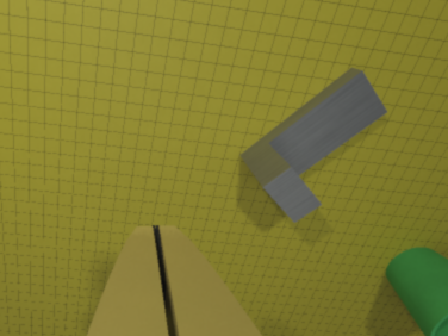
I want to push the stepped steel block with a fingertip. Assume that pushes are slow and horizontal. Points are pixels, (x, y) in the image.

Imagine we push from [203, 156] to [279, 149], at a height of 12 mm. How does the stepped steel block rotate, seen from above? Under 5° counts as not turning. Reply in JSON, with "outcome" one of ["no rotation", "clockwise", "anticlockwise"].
{"outcome": "anticlockwise"}
